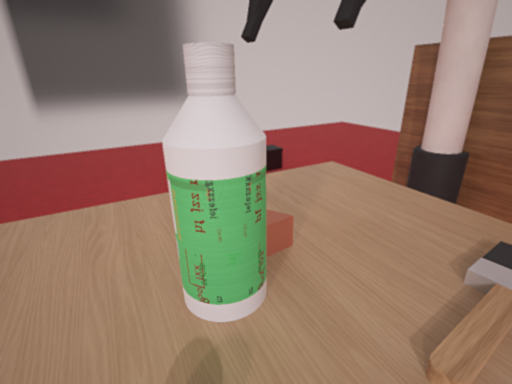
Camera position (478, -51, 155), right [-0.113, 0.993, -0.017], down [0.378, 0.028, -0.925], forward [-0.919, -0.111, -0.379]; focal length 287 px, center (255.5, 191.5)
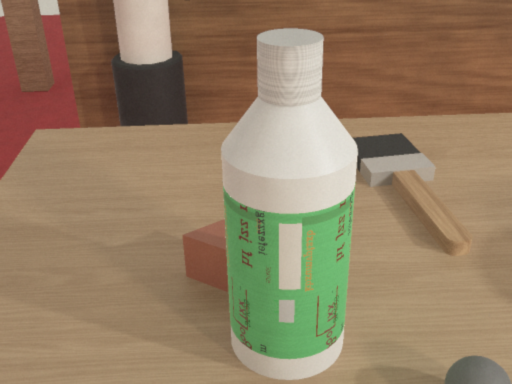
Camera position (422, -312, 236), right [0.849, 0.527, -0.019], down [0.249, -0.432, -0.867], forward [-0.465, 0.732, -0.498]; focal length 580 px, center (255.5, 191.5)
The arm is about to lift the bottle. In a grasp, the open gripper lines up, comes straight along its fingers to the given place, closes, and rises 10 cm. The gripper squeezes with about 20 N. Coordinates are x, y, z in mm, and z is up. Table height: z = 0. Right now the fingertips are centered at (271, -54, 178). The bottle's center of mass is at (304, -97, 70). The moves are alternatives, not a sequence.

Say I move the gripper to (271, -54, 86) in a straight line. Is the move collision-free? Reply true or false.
true

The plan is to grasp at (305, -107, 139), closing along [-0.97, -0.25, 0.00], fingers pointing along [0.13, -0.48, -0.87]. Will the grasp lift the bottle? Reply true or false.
true

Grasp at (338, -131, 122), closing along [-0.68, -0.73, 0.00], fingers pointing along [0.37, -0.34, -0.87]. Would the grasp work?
No

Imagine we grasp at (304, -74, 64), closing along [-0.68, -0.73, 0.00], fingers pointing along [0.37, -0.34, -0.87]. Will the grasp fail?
Yes.

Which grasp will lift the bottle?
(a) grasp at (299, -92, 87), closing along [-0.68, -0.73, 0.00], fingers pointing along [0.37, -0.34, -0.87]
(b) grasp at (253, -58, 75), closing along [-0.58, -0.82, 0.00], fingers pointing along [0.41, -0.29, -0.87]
(a)

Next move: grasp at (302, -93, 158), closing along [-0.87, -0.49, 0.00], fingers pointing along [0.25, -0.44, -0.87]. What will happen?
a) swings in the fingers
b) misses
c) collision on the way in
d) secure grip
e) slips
d

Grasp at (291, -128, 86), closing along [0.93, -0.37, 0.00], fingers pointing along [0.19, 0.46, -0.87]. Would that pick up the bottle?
No

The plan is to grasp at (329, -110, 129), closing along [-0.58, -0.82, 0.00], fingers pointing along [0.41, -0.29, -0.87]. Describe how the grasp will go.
It's held firmly, and lifts cleanly.

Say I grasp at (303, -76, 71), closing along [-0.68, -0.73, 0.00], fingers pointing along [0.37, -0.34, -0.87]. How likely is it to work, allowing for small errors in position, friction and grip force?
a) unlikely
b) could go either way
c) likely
a
